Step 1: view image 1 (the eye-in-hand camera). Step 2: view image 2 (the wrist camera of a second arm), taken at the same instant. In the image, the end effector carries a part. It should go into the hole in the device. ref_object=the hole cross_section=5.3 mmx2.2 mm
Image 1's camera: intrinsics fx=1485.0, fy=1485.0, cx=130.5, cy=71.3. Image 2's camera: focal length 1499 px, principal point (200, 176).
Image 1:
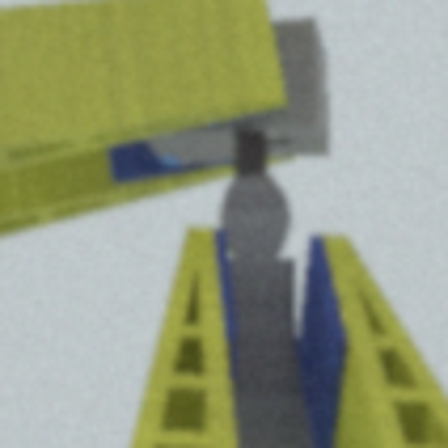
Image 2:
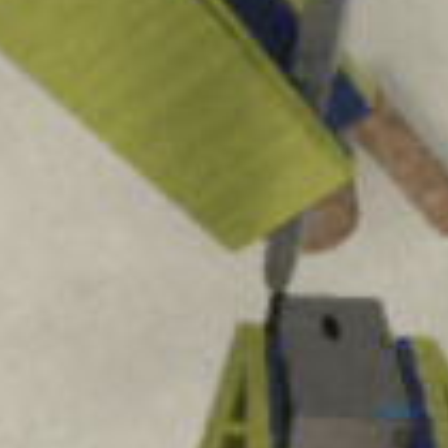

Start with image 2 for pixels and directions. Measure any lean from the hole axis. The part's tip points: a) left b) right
a
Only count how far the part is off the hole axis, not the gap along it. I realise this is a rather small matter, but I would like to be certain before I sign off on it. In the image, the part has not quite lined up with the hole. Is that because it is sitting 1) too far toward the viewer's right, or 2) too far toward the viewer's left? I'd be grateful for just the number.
2
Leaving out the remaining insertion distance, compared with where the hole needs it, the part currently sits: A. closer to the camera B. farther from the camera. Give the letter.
A
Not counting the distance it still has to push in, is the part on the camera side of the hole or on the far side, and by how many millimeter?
On the camera side, 3 mm.
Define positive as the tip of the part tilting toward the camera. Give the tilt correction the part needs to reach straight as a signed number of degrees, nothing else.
-2.4
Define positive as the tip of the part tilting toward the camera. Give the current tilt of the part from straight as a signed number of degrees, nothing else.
2.4
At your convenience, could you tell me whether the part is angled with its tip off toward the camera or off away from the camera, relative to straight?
Toward
